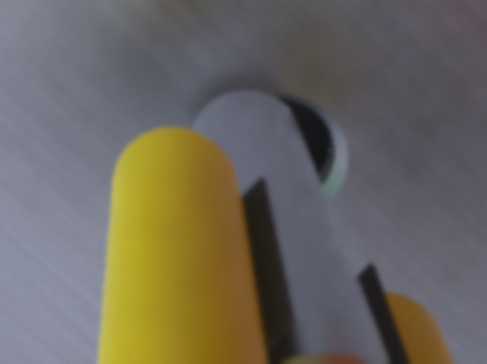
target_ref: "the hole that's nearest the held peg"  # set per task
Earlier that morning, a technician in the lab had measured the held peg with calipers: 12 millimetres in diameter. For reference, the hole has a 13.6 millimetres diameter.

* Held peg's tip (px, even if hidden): [243, 136]
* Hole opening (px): [277, 159]
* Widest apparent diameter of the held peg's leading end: 95 px
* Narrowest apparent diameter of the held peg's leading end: 85 px
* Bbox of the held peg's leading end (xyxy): [196, 93, 290, 178]
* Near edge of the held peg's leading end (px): [234, 94]
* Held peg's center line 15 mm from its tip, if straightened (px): [260, 229]
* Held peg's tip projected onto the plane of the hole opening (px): [242, 128]
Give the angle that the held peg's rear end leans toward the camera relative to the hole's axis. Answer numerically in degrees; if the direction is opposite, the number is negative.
-2
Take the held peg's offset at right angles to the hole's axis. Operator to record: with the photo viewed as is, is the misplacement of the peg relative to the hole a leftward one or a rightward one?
Leftward
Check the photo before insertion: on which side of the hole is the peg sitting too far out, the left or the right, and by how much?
The left, 3.1 mm
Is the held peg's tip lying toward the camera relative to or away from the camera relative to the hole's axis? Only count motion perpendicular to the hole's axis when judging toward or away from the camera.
Toward
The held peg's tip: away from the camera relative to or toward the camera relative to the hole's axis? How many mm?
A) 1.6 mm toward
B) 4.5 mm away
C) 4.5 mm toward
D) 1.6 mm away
C
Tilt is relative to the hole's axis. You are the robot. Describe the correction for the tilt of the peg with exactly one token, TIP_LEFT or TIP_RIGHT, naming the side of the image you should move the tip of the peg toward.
TIP_RIGHT
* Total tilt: 3 degrees
